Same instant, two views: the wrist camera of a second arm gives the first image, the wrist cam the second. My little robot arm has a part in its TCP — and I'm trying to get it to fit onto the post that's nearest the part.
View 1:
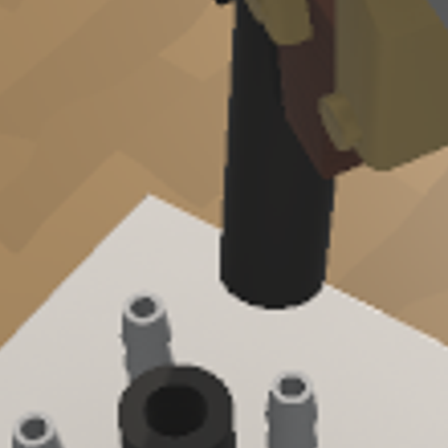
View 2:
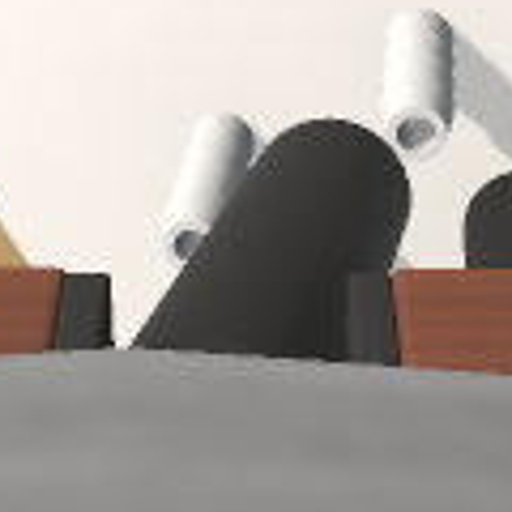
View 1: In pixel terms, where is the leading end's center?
(272, 275)
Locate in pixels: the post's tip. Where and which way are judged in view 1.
(291, 386)
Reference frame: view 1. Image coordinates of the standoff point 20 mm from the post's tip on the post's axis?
(292, 270)
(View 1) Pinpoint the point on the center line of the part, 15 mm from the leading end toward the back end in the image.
(281, 166)
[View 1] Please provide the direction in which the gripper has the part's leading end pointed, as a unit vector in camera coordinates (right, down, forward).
[-0.07, 0.63, 0.77]
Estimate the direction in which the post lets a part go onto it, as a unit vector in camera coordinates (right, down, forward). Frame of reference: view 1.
[-0.01, 0.51, 0.86]
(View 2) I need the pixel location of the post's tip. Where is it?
(416, 134)
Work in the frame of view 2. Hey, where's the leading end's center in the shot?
(330, 195)
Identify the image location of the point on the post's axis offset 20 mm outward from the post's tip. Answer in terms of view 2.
(412, 250)
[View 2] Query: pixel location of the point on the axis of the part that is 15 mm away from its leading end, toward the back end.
(294, 267)
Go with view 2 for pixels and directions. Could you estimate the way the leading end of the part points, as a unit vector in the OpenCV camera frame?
[0.20, -0.30, 0.93]
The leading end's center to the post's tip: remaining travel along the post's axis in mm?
13 mm
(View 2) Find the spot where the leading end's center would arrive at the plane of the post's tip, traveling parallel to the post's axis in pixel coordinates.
(340, 126)
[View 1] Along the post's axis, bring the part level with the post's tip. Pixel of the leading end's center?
(272, 347)
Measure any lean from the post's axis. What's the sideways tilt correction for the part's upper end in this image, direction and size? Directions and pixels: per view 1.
Left, 4°
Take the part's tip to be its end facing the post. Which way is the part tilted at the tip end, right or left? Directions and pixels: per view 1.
Left
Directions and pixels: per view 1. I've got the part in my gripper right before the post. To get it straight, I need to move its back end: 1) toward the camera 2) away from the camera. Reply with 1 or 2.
1
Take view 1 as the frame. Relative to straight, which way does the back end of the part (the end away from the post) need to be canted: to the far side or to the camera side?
Camera side
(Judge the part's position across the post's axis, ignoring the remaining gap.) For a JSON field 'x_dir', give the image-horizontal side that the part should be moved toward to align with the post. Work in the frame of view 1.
right
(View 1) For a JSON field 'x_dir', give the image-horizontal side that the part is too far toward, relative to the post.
left
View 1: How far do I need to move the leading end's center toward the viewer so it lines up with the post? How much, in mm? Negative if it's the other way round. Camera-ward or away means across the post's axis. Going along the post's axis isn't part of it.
5
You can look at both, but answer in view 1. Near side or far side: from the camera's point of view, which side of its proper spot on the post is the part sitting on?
Far side
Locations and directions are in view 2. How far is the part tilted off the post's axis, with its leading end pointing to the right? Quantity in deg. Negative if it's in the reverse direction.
6
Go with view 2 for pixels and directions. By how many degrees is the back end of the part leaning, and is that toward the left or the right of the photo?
6°, toward the left.
